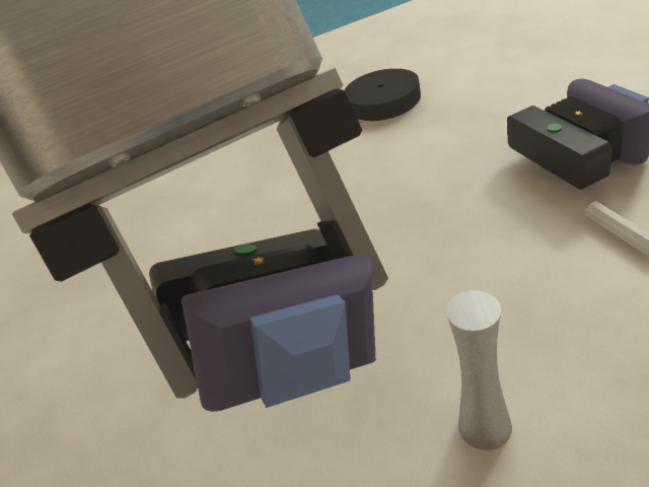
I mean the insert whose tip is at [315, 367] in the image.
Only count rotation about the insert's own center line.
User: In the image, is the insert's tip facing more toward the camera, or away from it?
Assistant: Toward

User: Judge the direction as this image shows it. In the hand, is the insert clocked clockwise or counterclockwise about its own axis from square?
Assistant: Clockwise
